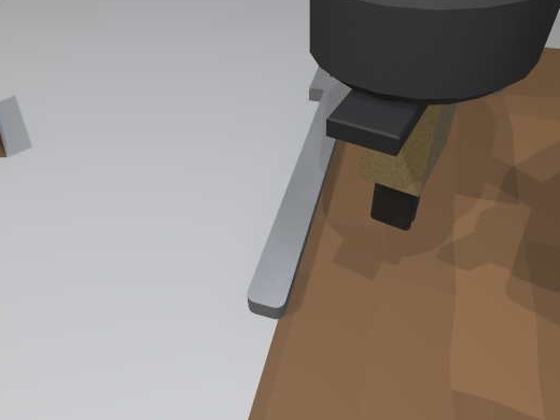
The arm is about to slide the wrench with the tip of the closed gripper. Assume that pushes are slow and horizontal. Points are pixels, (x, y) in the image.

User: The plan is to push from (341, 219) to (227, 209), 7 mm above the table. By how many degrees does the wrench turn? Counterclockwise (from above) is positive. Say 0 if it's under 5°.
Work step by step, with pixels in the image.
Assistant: In the image, it goes mostly left.
The center of mass is at (319, 147).
The push's line passes below the center of mass.
Pushing left, below the center of mass, turns it clockwise.
Answer: -25
